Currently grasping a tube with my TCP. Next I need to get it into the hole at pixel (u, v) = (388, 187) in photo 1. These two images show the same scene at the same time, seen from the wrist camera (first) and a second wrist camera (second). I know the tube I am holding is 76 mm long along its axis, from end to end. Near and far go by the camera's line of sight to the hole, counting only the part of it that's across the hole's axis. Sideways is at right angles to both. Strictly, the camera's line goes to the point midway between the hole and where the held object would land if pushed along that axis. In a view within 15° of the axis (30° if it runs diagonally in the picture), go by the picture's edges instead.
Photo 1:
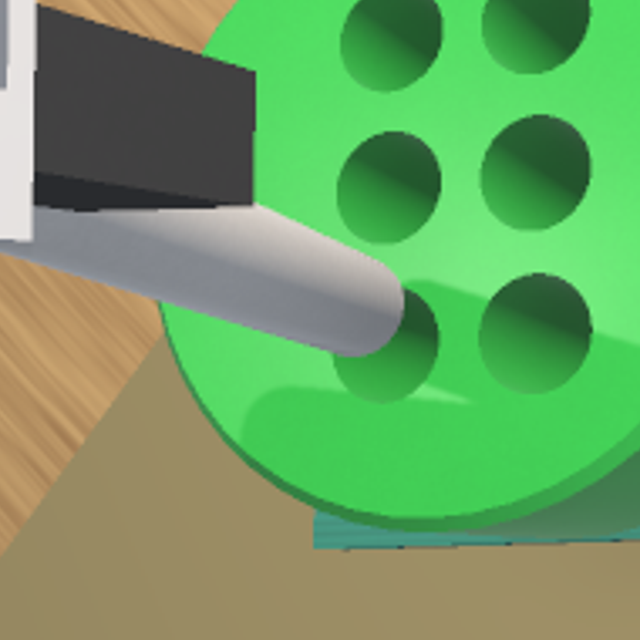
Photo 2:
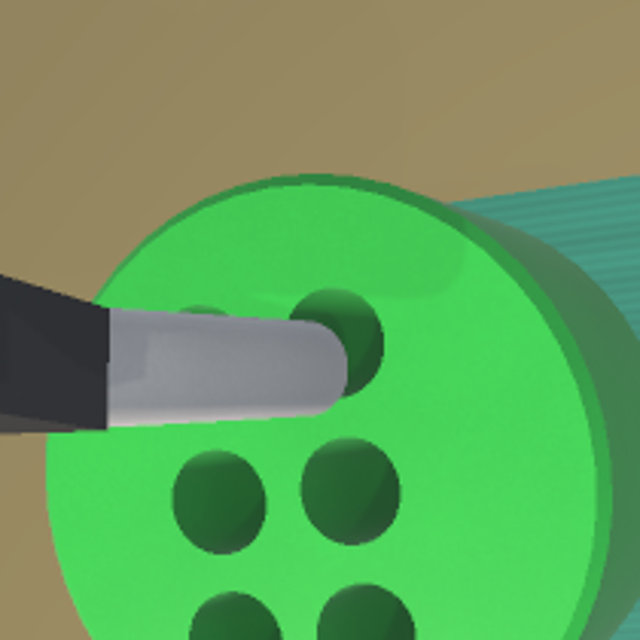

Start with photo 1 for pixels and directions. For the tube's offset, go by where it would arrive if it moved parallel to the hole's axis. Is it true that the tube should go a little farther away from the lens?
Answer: Yes
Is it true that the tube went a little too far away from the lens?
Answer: No
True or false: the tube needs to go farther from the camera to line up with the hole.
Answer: True
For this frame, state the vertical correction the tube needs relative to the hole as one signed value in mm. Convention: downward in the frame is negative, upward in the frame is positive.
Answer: +14.0 mm
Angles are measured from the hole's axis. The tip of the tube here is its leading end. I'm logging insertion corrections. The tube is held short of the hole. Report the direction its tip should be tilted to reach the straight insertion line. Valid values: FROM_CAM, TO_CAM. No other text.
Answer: TO_CAM
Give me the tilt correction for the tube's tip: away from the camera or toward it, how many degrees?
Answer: Toward the camera, 5°
